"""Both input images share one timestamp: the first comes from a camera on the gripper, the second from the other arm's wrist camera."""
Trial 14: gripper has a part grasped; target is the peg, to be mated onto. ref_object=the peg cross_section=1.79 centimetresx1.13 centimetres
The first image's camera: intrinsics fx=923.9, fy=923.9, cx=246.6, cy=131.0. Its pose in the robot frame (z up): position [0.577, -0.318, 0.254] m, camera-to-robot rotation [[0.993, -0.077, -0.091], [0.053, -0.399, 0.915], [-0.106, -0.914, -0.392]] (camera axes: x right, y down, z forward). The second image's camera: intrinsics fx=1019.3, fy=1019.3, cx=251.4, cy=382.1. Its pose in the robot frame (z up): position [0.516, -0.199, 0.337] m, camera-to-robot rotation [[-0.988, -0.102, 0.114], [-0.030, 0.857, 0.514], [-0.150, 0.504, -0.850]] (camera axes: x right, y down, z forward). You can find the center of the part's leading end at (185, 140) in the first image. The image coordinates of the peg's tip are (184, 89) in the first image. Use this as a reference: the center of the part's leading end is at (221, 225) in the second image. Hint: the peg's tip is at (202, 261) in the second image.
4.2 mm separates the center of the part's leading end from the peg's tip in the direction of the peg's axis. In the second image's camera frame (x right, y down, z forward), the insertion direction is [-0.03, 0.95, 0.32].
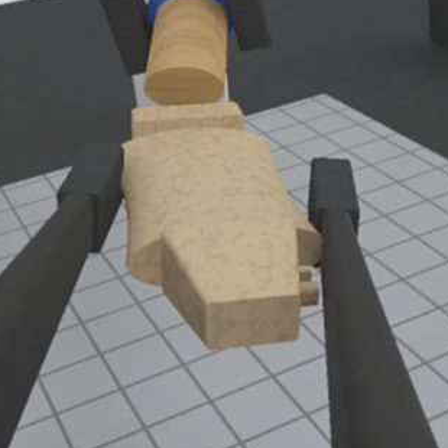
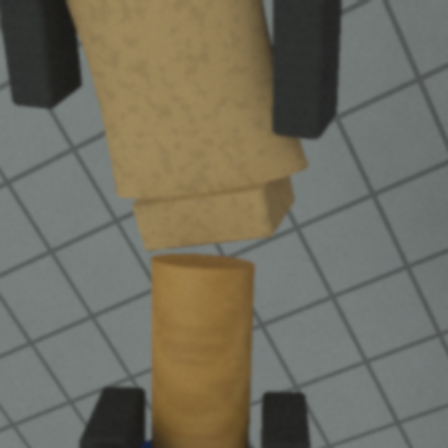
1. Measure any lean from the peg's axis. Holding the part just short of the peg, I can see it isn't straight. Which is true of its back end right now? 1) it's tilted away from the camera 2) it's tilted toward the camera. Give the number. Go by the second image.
2
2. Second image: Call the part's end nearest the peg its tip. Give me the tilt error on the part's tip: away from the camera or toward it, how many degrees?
Away from the camera, 9°
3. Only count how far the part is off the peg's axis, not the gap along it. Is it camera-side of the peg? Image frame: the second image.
No.
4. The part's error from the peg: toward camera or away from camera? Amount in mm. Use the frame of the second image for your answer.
Away from camera, 11 mm.
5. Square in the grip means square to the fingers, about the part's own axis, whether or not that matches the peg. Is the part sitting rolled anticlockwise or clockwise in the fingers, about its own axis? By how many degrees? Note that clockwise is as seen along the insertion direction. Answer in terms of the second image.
2° anticlockwise
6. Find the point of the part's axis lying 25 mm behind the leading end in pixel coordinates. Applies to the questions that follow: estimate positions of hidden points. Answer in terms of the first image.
(203, 187)
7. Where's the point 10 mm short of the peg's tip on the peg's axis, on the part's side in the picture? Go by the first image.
(181, 114)
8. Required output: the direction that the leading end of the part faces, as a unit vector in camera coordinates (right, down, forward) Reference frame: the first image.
[-0.20, -0.37, 0.91]
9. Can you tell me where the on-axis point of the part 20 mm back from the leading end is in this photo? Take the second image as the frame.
(192, 113)
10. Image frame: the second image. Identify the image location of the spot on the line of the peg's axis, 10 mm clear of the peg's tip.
(203, 201)
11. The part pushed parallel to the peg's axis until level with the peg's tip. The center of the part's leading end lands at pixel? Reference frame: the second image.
(220, 249)
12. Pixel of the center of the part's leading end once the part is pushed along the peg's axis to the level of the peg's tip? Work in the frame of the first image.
(186, 129)
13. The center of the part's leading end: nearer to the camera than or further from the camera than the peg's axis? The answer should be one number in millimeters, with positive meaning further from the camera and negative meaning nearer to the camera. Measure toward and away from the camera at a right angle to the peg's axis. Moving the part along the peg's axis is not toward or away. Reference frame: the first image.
11
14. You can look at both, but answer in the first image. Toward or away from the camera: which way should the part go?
Toward the camera
